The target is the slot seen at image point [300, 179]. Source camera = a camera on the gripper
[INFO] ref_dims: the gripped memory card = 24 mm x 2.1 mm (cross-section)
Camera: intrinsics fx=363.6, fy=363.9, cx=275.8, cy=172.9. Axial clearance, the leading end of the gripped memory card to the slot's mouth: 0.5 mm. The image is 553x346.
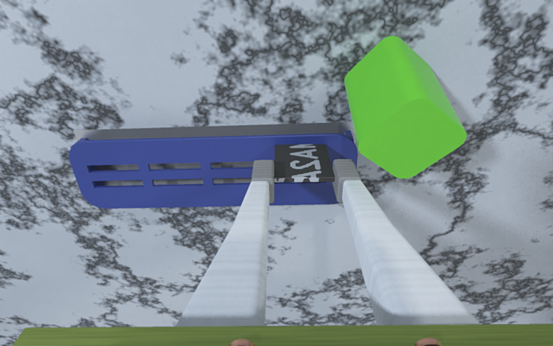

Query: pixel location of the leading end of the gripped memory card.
[300, 146]

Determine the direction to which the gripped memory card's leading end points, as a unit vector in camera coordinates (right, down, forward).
[0.00, -0.48, 0.88]

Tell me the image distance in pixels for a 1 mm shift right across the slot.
2.0

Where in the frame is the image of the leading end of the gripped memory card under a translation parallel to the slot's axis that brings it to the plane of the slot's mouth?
[300, 145]

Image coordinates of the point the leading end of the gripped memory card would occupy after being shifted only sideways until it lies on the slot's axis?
[300, 180]

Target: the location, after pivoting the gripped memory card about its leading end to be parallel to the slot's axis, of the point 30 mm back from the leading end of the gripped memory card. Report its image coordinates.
[302, 178]

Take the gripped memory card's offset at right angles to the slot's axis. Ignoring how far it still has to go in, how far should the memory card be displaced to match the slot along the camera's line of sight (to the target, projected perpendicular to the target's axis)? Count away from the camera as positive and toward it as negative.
+18.6 mm

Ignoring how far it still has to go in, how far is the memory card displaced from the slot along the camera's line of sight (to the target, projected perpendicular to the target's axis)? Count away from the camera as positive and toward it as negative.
-18.6 mm
